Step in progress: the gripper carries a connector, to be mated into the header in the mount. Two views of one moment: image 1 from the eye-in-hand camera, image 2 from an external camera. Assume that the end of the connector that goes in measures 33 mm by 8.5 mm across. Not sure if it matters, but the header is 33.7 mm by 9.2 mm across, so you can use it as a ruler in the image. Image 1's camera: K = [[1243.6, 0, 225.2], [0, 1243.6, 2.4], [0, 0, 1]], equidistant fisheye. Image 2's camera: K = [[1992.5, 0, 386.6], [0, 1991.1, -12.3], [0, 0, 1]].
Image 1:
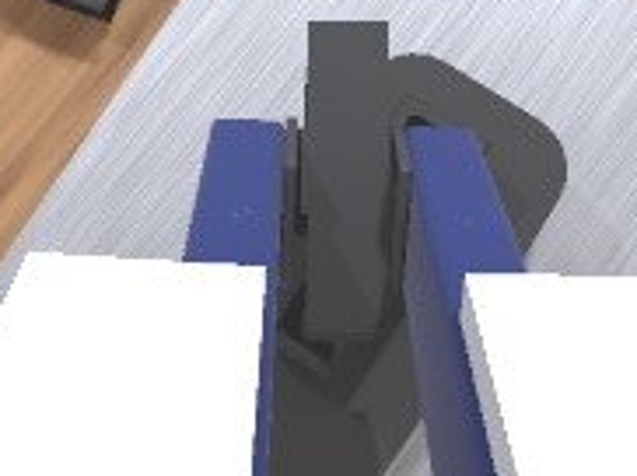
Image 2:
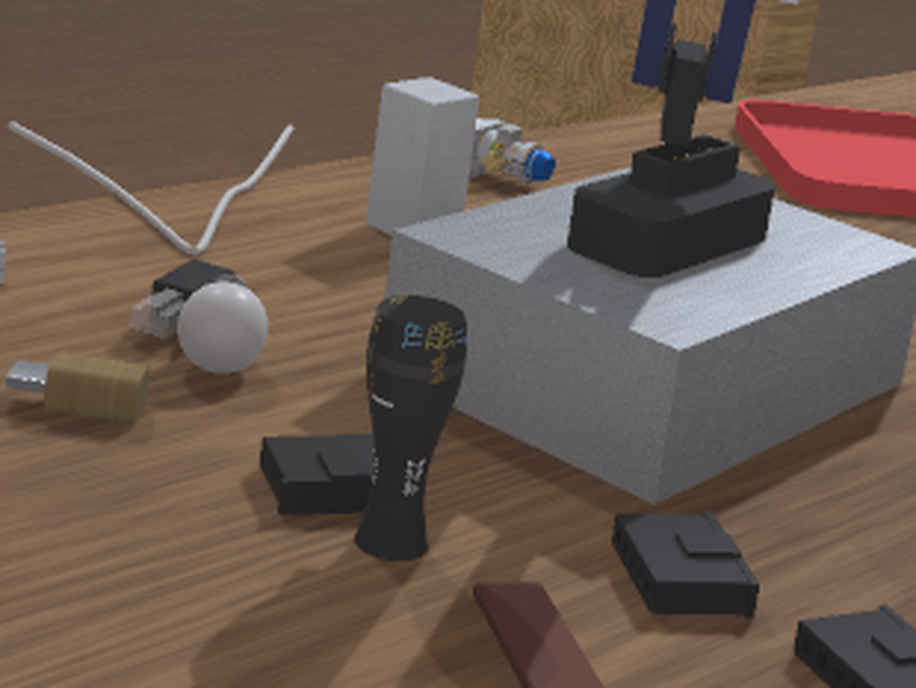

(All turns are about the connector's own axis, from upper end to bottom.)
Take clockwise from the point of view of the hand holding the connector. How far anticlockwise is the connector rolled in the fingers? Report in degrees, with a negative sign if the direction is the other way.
+2
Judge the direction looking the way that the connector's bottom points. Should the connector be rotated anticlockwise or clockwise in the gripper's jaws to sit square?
clockwise
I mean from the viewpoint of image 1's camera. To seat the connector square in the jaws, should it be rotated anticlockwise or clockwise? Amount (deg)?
2 deg clockwise
